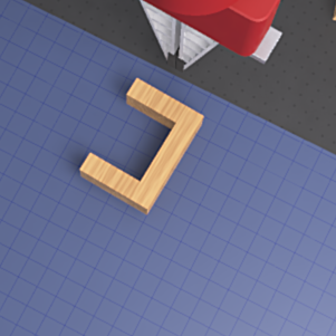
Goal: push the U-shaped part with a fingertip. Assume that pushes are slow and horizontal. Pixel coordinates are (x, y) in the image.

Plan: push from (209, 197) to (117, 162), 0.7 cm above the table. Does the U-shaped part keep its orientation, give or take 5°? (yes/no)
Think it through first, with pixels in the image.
In the image, it goes mostly left.
The center of mass is at (149, 151).
The push's line passes below the center of mass.
Pushing left, below the center of mass, turns it clockwise.
Answer: no
